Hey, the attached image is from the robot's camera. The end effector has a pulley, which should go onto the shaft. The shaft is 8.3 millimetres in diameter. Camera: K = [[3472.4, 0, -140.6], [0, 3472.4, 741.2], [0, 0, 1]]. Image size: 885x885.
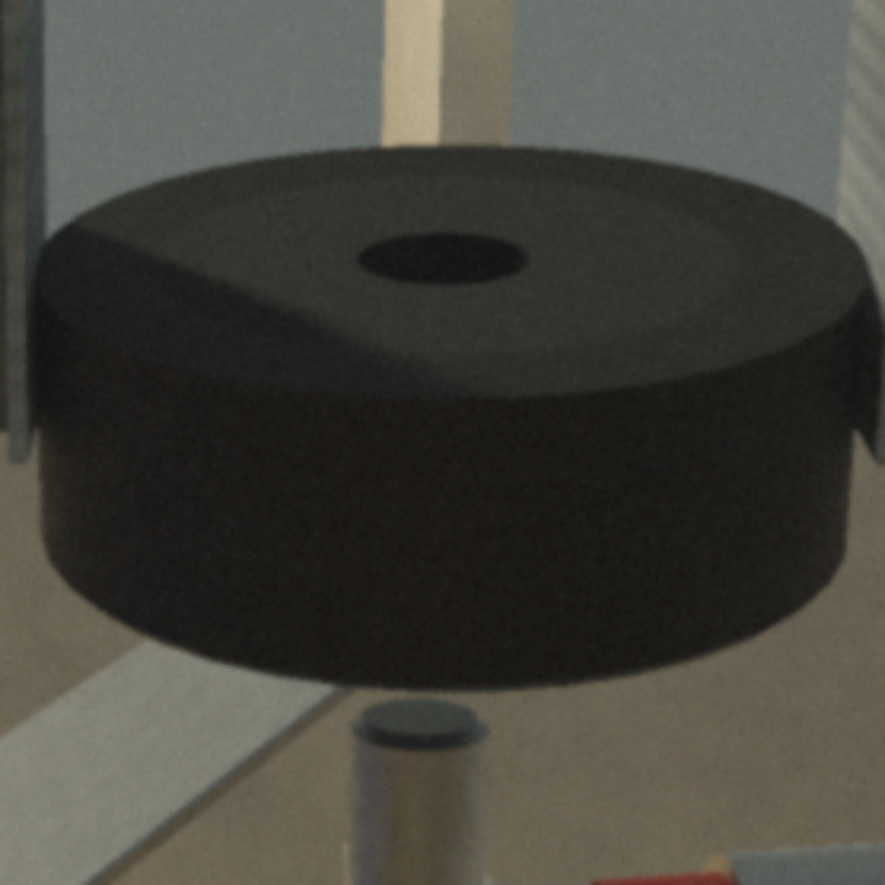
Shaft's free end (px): x=419, y=716
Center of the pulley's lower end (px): x=436, y=532
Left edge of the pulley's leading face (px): x=44, y=527
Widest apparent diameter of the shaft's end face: 115 px
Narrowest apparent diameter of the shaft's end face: 36 px
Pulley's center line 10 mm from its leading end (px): x=440, y=374
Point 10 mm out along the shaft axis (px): x=423, y=555
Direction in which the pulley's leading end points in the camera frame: [0.05, 0.90, 0.43]
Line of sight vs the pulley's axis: 67.9°
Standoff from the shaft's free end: 10.3 mm
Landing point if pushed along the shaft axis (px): x=432, y=696
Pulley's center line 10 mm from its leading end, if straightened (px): x=441, y=368

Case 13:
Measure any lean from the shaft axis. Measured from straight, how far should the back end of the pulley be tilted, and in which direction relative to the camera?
6.4°, away from the camera

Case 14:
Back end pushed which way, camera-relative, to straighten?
Away from the camera.

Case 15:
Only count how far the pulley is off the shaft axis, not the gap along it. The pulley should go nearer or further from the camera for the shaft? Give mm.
Nearer, 3.7 mm.

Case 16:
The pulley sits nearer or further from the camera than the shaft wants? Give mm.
Further, 3.7 mm.
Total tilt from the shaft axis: 6.4°
